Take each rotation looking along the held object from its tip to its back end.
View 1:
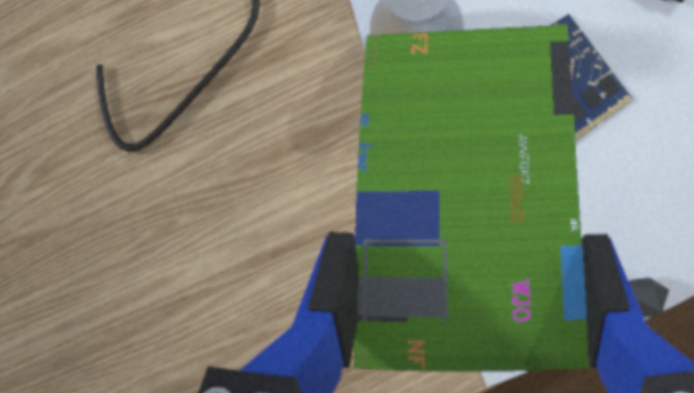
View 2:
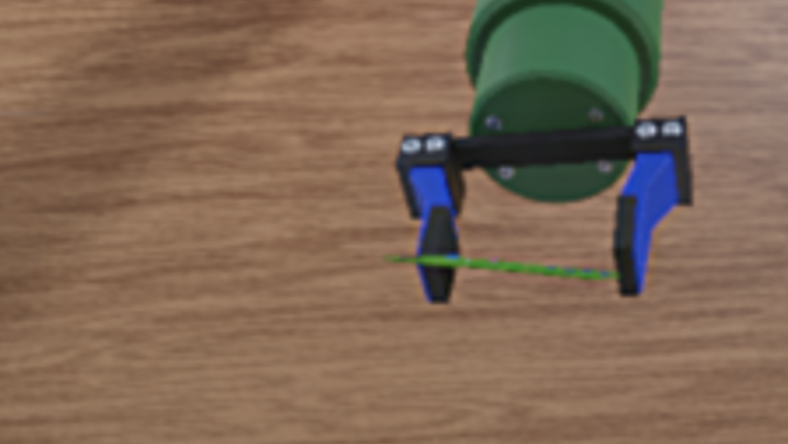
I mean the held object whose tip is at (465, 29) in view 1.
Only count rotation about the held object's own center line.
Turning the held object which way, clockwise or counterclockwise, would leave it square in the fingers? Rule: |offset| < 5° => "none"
counterclockwise
